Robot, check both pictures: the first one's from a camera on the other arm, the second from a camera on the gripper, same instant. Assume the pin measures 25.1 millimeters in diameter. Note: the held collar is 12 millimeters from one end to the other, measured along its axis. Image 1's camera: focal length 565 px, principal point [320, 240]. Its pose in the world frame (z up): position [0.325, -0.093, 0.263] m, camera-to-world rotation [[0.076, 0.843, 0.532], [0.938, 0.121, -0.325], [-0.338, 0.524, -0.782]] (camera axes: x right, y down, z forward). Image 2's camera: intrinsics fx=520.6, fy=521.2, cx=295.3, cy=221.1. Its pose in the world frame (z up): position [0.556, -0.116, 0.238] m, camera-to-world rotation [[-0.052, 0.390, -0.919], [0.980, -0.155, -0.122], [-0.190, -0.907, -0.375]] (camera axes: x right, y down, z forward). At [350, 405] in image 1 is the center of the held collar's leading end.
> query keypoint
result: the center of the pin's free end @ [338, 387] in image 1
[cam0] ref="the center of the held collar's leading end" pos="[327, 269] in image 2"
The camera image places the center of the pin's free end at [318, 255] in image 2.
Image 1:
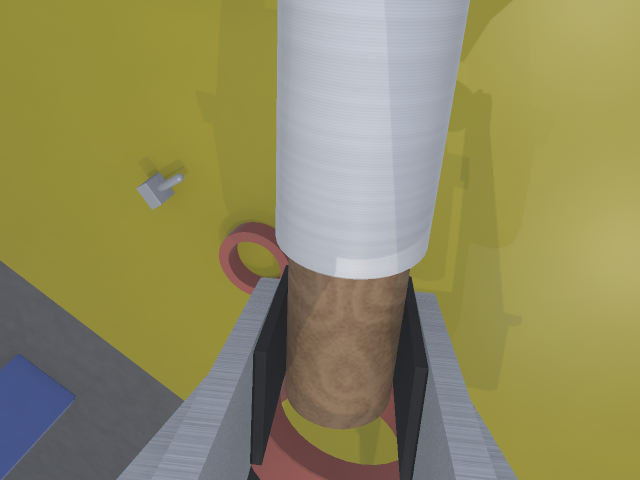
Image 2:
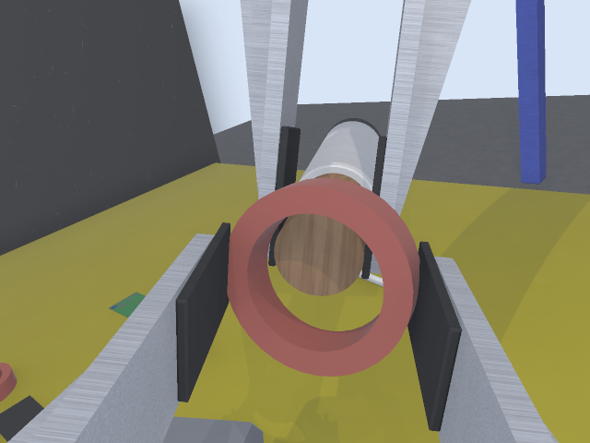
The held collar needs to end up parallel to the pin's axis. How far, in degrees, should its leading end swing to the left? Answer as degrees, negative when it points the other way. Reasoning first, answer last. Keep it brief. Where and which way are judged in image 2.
Leading end at [327, 269]
10 mm back along its center line: [315, 281]
If it were straight, that would be at [323, 286]
The difference has a component of 9.2 px to the left
At about 4.05 px/mm, that's 9.2 / 4.05 = 2.3 mm
Its tail end leans asin(2.3 / 10) = 13° that way, so its leading end points to the right
=> 13

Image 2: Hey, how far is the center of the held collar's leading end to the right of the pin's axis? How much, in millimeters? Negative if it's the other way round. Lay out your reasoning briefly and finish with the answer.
Leading end at [327, 269], pin at [318, 255]
Gap along the axis ≈ 6.2 mm
Pushed straight on, it lands at [330, 259]
Its miss has a component of 12.7 px to the right
Scale that way ≈ 3.62 px/mm
Offset = 12.7 / 3.62 = 3.5 mm
=> 3.5

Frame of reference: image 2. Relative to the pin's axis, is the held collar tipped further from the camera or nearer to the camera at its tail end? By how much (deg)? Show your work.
Leading end at [327, 269]
10 mm back along its center line: [315, 281]
If it were straight, that would be at [323, 286]
The difference has a component of 1.8 px nearer to the camera
At about 3.58 px/mm, that's 1.8 / 3.58 = 0.5 mm
Its tail end leans asin(0.5 / 10) = 3° that way, so its leading end points further from the camera
=> Nearer, 3°

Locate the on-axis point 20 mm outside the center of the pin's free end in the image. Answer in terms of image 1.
[332, 443]

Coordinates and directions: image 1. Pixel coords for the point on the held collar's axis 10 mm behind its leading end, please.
[339, 434]

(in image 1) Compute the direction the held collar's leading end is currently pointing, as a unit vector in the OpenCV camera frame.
[0.27, -0.86, -0.43]

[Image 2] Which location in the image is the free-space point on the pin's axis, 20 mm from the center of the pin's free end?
[307, 289]

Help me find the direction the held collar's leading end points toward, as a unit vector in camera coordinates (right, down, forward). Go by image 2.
[0.37, -0.22, 0.90]

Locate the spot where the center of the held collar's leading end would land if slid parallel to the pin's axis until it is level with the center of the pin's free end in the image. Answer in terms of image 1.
[352, 387]

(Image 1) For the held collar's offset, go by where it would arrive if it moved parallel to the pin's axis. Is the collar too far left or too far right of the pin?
right

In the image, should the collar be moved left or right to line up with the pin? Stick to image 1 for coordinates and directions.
Left
